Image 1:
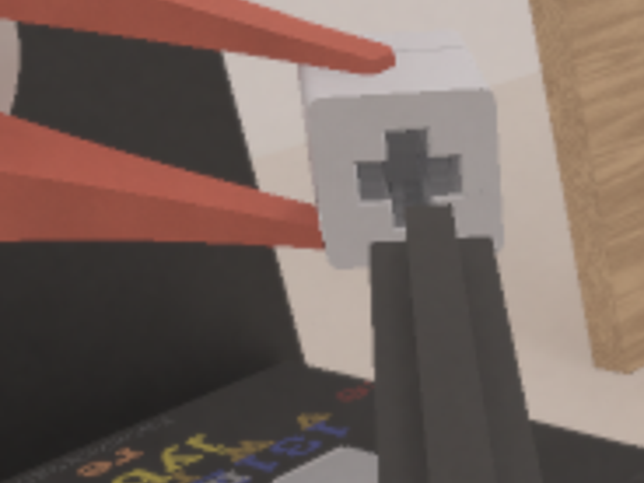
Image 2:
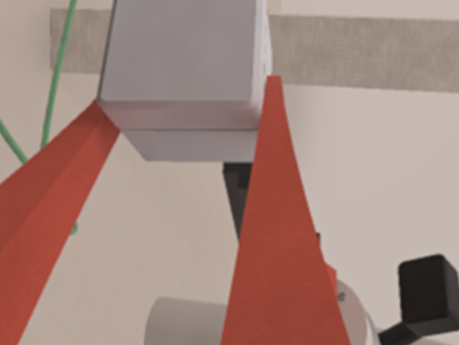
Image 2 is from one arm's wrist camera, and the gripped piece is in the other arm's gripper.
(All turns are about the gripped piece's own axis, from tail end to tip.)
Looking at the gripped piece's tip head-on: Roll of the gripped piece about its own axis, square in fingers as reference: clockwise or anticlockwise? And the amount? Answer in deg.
anticlockwise, 2.4°
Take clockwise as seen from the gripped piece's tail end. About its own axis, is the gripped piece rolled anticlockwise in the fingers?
no
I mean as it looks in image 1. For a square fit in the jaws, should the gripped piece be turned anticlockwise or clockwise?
anticlockwise
